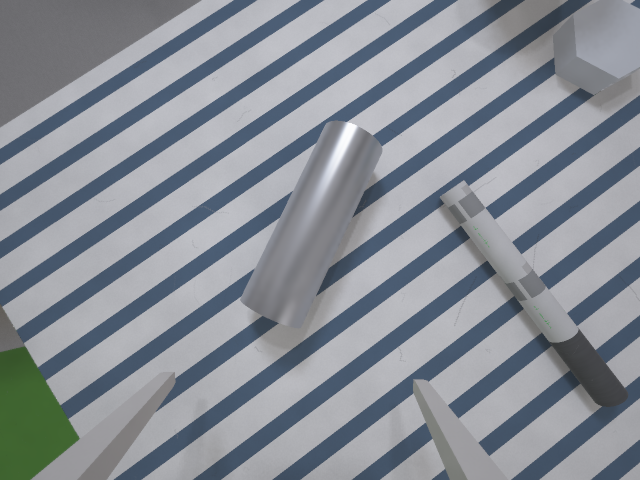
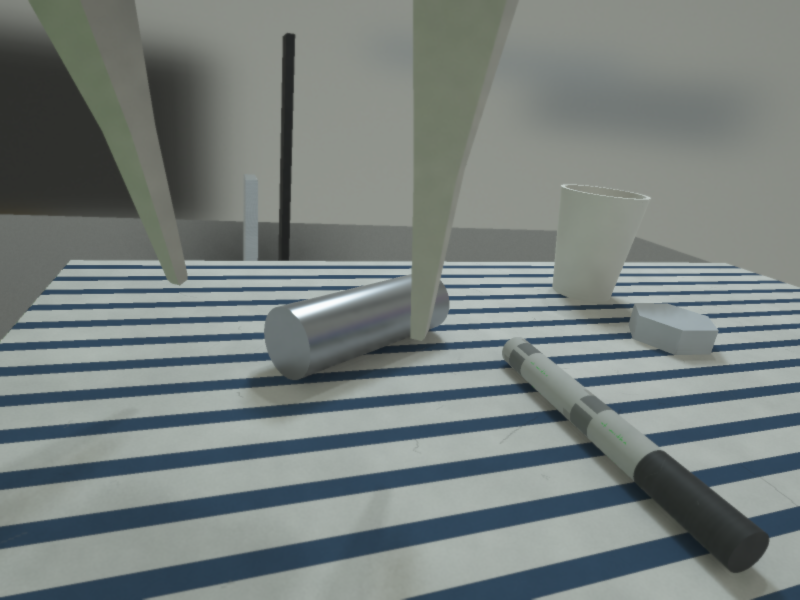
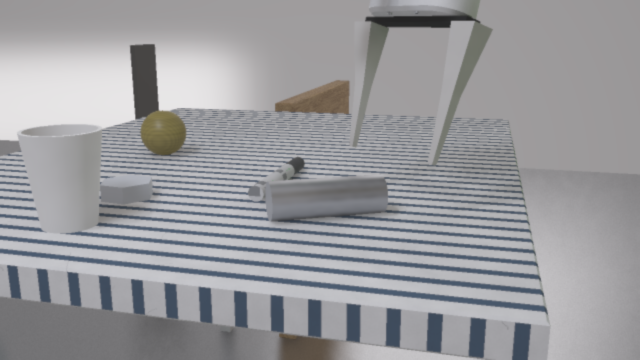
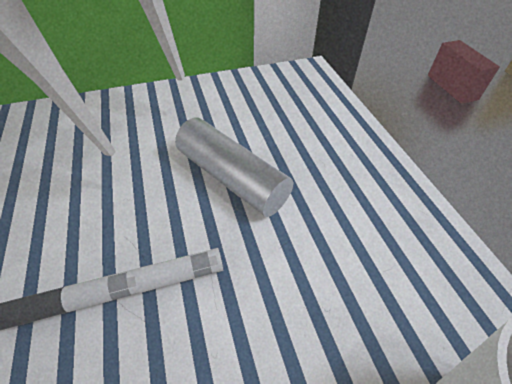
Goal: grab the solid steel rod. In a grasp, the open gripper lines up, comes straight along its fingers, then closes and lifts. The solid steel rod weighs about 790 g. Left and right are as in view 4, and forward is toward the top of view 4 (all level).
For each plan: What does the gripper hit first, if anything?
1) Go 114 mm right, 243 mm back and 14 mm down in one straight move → Nothing
